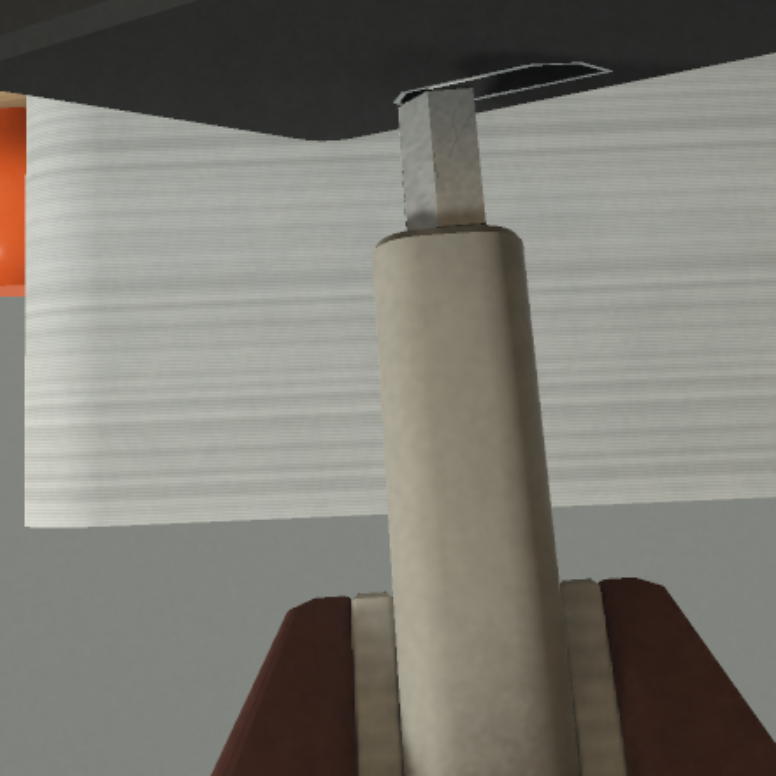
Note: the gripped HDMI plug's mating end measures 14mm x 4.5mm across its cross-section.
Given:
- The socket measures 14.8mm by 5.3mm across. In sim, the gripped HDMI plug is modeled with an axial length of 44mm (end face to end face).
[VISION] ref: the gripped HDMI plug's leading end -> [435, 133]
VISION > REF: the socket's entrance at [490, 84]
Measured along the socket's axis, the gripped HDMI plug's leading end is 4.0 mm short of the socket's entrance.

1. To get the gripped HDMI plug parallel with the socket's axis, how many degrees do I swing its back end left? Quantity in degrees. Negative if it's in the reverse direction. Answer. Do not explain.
2
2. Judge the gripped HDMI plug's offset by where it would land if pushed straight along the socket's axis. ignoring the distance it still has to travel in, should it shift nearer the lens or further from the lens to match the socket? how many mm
further from the lens, 4.8 mm
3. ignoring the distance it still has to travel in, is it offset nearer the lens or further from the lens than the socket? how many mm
nearer the lens, 4.8 mm
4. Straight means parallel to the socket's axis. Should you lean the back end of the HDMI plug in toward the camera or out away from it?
away
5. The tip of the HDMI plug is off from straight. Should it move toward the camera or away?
toward
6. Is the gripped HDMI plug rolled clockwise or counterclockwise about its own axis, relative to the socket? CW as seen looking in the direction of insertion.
Counterclockwise
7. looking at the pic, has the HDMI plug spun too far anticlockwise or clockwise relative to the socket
anticlockwise
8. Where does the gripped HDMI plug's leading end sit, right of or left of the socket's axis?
Left
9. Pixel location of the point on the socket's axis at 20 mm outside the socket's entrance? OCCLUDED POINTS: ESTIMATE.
[508, 388]
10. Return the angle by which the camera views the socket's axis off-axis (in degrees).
78
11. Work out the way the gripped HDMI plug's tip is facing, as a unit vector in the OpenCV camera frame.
[-0.06, -0.91, 0.42]
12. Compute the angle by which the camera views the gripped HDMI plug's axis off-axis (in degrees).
67
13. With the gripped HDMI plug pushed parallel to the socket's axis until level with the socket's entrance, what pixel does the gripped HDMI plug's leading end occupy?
[432, 72]
